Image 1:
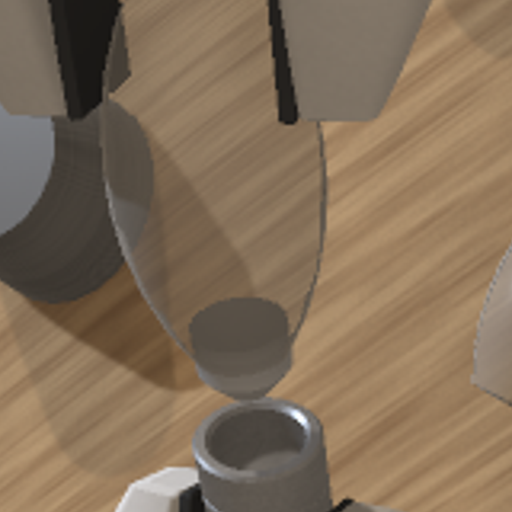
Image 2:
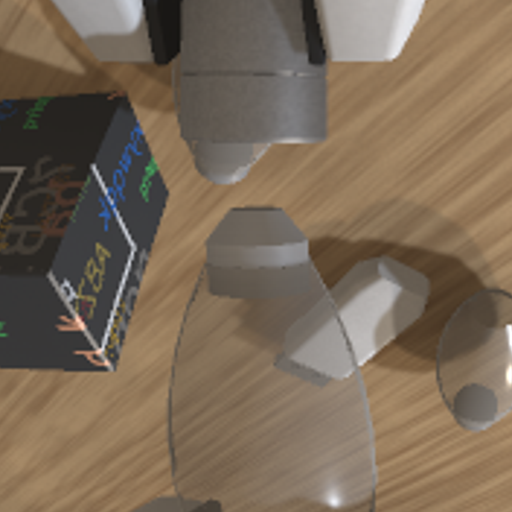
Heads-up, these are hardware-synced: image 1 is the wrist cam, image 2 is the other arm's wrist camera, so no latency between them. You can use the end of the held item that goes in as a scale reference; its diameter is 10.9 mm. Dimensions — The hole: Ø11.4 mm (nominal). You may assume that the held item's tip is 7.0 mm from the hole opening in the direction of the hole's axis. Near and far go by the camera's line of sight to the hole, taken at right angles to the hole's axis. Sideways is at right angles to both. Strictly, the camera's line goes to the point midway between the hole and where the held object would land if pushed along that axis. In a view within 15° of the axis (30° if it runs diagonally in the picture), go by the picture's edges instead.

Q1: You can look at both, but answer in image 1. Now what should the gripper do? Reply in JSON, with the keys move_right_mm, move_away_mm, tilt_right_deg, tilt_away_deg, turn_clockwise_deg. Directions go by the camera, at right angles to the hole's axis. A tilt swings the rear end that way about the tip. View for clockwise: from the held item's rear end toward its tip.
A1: {"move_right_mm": 0.1, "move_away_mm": -0.2, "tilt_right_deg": 1, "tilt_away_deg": 0, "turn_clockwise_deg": 0}

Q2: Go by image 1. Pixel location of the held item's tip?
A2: x=249, y=386

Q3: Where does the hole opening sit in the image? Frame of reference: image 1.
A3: x=257, y=435

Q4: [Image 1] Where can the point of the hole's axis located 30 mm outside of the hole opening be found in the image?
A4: x=226, y=201

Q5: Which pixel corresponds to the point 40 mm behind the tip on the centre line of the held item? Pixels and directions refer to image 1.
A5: x=200, y=39

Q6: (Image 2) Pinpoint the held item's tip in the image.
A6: x=255, y=208

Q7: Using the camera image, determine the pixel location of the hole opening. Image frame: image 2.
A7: x=253, y=141

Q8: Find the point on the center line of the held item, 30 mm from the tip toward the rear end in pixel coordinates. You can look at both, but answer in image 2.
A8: x=275, y=484

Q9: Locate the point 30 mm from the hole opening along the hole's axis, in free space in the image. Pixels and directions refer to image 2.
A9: x=264, y=423

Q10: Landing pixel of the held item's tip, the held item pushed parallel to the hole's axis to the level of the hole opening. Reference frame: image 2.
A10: x=254, y=141

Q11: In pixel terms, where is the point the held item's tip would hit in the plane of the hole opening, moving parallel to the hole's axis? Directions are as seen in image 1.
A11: x=256, y=434
